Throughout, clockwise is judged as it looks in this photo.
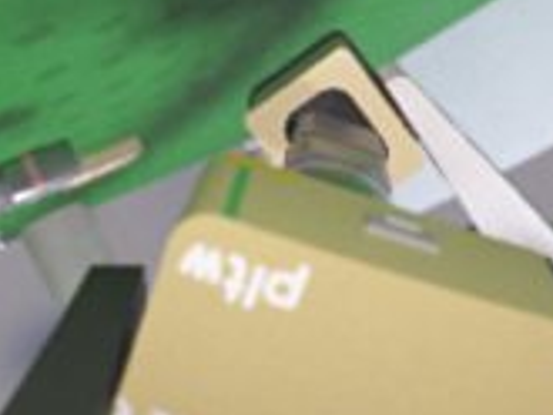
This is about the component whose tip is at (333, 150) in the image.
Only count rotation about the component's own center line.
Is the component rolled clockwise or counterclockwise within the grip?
Clockwise
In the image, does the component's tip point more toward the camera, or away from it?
Away
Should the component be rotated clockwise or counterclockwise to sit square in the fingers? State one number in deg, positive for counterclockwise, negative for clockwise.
19
